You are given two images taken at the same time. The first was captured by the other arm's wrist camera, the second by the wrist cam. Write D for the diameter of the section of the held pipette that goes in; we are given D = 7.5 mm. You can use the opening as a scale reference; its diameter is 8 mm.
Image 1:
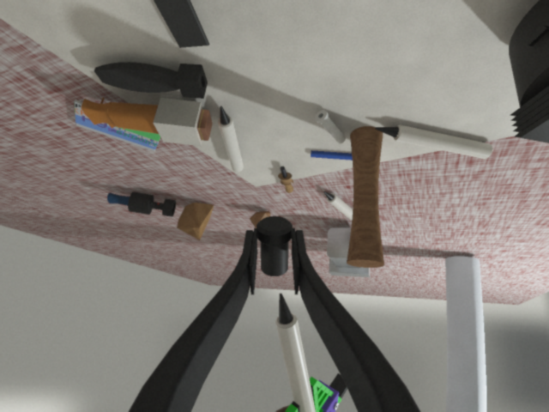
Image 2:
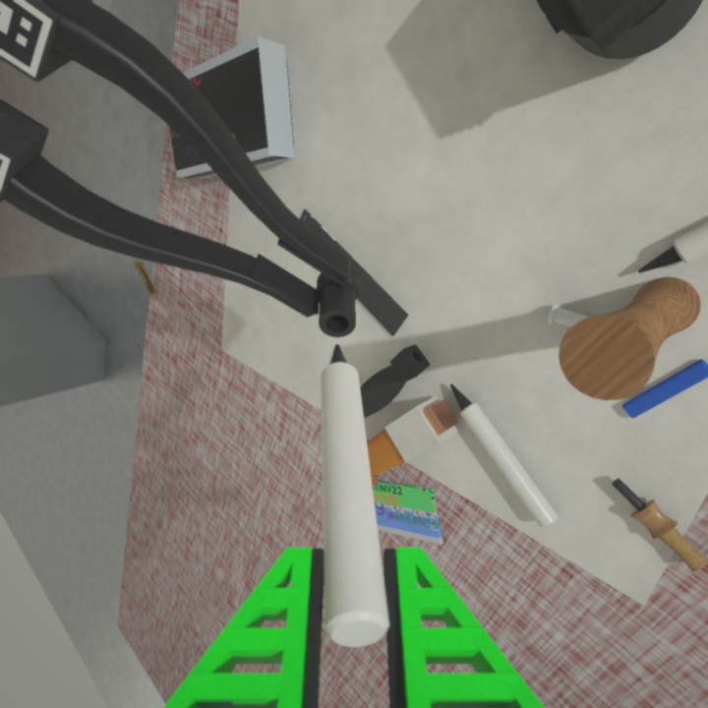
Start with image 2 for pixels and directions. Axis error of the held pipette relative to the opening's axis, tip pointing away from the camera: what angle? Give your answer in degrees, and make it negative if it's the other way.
11
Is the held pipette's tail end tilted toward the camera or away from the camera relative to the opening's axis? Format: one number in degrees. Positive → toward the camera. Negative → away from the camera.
11
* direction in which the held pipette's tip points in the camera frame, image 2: [-0.07, -0.57, 0.82]
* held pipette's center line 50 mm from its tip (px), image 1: (296, 367)
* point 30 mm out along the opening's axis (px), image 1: (274, 314)
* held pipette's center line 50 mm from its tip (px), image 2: (345, 465)
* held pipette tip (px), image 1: (280, 294)
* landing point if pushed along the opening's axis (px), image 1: (280, 270)
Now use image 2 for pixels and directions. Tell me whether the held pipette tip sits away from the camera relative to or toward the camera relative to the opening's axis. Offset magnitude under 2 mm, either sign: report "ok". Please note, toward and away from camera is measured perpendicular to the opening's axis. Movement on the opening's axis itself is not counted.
toward
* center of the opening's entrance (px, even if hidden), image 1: (274, 267)
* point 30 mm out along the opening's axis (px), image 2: (336, 391)
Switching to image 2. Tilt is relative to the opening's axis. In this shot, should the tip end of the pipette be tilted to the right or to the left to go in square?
It should be tilted to the right.
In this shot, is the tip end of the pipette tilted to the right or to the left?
It's tilted to the left.
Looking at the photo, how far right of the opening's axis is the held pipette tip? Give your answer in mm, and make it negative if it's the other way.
0.1
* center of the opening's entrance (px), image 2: (337, 324)
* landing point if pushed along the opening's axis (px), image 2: (337, 316)
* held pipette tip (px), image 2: (337, 345)
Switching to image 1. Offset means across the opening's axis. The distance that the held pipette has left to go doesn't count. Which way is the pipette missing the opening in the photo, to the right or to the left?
It's missing it to the right.
